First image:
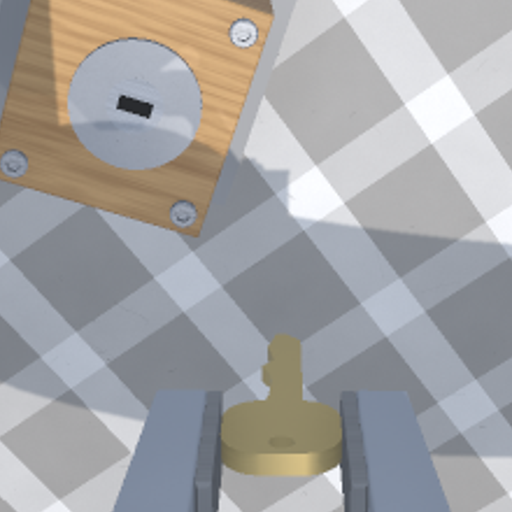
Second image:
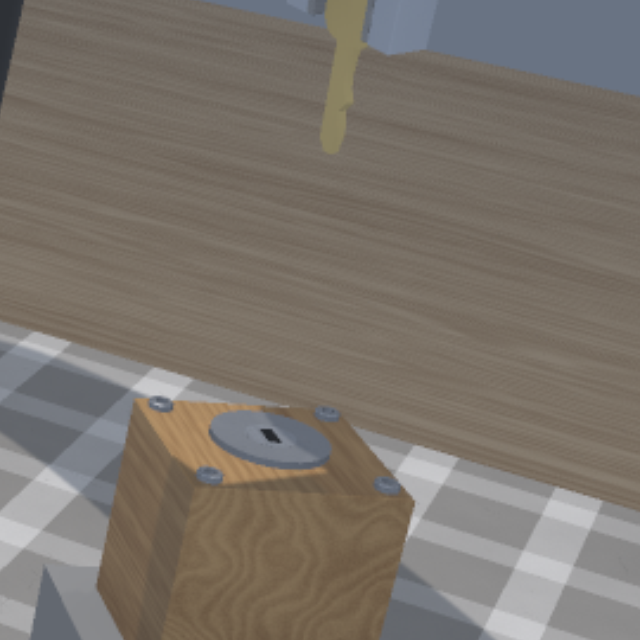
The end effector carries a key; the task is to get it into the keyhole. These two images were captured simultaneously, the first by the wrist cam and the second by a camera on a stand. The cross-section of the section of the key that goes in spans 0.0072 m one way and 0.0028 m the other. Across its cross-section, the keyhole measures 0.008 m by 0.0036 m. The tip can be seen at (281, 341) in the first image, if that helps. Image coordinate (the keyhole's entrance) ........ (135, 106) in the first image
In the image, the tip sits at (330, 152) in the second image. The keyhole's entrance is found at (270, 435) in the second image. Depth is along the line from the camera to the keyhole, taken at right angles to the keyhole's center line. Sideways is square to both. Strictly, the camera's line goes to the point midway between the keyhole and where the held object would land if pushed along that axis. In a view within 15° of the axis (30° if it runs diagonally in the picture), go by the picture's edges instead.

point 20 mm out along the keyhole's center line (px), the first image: (130, 134)
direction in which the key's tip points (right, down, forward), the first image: [0.02, -0.35, 0.94]
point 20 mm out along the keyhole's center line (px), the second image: (286, 365)
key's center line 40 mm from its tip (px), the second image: (357, 8)
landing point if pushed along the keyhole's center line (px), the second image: (278, 380)
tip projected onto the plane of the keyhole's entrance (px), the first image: (264, 210)
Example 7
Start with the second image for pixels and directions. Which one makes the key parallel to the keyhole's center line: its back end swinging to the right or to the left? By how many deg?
right, 2°
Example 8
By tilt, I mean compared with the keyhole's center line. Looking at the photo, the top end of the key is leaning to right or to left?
left
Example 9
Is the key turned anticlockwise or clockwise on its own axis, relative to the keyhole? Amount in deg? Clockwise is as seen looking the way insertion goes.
anticlockwise, 19°
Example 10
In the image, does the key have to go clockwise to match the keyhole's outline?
Yes.
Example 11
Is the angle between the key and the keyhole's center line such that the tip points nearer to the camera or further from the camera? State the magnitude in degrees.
further, 7°
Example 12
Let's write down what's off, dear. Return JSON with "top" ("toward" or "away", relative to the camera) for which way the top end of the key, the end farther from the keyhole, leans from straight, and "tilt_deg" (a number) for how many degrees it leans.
{"top": "toward", "tilt_deg": 7}
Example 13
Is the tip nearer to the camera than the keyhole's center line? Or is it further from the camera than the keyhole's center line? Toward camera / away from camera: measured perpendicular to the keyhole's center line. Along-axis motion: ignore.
further
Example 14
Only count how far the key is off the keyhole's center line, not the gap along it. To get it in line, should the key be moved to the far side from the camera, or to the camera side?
To the camera side, 39.6 mm.
